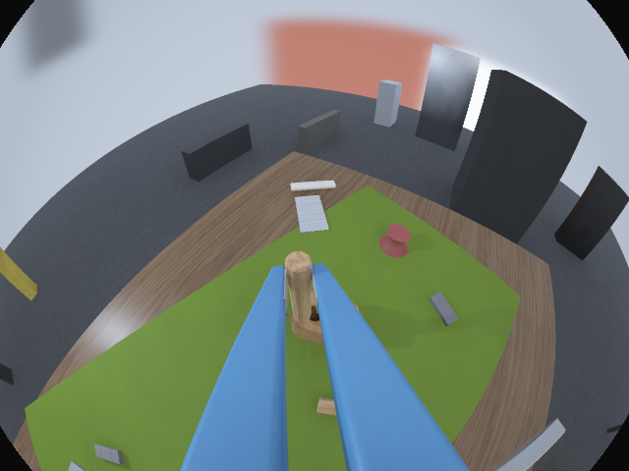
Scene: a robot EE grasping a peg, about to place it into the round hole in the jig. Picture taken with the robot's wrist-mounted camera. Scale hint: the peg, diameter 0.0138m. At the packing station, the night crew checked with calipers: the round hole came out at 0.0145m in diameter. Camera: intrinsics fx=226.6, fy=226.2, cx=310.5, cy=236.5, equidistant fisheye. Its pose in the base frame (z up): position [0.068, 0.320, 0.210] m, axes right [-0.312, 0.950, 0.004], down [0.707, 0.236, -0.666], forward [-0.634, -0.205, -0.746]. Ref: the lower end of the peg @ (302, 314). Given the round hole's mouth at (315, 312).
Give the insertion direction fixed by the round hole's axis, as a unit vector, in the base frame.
[0.00, 0.00, -1.00]

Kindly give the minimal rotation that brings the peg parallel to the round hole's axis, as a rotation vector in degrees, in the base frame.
[0, 1, 0]

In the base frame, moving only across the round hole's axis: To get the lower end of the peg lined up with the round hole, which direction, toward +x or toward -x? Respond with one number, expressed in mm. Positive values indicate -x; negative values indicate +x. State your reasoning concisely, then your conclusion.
Move to the right ≈ 10.6 mm, along [-0.33, 0.94, 0.00]
Move further from the camera ≈ 4.3 mm, along [-0.94, -0.33, 0.00]
x: 10.6 × -0.33 + 4.3 × -0.94 = -7.5 mm
Answer: 7.5

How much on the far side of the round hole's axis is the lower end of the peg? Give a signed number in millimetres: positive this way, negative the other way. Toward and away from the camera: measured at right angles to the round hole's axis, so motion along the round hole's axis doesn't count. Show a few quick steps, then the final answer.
Lower end at (302, 314), round hole at (315, 312)
Gap along the axis ≈ 6.1 mm
Pushed straight in, it lands at (302, 317)
Its miss has a component of 4.8 px nearer to the camera
Scale that way ≈ 1.11 px/mm
Offset = 4.8 / 1.11 = 4.3 mm
Answer: -4.3

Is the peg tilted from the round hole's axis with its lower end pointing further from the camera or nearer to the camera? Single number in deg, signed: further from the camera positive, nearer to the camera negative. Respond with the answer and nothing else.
-1

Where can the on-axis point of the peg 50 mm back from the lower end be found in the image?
(299, 283)

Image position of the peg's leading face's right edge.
(309, 314)

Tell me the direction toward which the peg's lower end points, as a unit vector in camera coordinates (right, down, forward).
[0.00, 0.67, 0.74]

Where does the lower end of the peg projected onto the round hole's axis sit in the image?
(315, 309)

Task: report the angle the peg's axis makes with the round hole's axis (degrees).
1°
